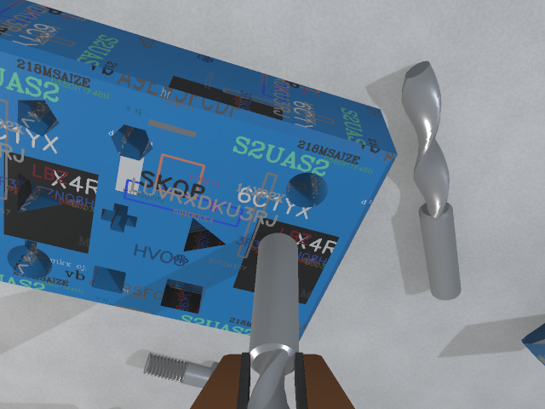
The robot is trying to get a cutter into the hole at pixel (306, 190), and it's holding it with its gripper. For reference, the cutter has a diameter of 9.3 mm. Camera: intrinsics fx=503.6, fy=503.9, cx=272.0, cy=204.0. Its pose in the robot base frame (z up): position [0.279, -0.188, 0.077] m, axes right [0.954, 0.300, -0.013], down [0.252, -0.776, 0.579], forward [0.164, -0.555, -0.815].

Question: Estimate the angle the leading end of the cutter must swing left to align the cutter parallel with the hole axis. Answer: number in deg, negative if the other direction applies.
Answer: 1
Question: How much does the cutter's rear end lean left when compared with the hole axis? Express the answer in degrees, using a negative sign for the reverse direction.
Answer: 1
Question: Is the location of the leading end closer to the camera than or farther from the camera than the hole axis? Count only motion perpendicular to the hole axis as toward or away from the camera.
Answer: Farther
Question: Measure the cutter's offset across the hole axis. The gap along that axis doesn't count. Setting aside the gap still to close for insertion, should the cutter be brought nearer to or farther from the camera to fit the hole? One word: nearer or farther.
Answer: nearer
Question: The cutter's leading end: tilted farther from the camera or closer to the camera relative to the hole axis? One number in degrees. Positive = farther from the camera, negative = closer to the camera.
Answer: 2
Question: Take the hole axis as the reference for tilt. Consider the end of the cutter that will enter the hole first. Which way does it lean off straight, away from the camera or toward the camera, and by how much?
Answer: Away from the camera, 2°
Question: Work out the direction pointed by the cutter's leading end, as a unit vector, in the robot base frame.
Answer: [0.03, -0.02, -1.00]
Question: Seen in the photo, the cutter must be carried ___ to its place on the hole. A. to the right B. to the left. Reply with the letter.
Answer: A
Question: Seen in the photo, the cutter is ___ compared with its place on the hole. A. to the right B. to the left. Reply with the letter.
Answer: B
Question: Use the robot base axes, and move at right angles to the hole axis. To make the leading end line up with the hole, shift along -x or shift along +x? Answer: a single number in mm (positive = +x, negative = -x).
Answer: 2.1
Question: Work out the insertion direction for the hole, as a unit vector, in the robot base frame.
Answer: [0.00, 0.00, -1.00]
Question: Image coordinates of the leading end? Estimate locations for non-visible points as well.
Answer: (278, 246)
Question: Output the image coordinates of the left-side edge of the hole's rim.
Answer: (285, 191)
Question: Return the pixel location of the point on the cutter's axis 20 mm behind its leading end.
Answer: (275, 307)
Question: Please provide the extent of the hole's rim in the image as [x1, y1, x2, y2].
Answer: [285, 172, 327, 207]
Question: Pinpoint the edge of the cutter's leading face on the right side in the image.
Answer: (293, 246)
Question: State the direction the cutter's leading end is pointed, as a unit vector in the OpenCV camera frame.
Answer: [0.04, -0.55, 0.83]
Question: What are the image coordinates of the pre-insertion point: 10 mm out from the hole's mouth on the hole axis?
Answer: (308, 216)
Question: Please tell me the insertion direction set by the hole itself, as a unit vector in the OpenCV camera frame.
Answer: [0.01, -0.58, 0.82]
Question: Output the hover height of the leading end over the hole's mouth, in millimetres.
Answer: 3.8
